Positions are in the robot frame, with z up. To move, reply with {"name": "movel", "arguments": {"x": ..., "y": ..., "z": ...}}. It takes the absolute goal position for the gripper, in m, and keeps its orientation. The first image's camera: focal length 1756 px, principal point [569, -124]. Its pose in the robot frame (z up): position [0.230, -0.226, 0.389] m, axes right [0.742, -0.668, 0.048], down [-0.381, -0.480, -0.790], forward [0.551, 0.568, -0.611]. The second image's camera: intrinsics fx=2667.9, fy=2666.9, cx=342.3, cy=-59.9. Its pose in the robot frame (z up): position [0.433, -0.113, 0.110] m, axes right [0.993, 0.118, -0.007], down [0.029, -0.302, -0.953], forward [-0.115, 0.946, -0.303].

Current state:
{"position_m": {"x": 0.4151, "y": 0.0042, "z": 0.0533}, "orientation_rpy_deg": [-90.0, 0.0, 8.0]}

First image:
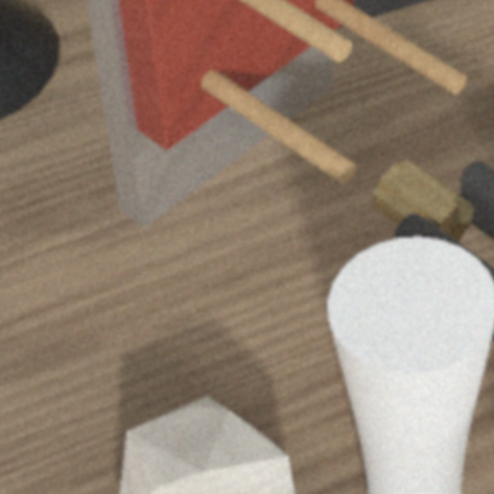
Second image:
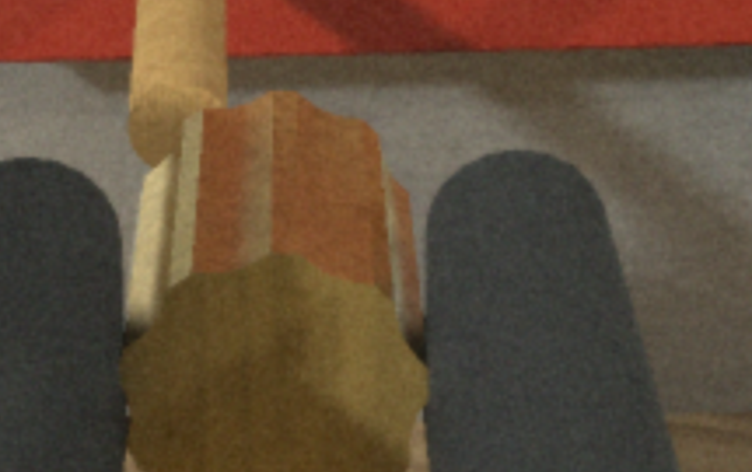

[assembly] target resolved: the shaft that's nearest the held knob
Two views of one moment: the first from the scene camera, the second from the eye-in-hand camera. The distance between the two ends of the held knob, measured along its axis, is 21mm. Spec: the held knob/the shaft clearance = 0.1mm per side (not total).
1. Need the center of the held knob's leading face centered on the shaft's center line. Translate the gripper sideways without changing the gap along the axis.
{"name": "movel", "arguments": {"x": 0.4098, "y": 0.0033, "z": 0.0544}}
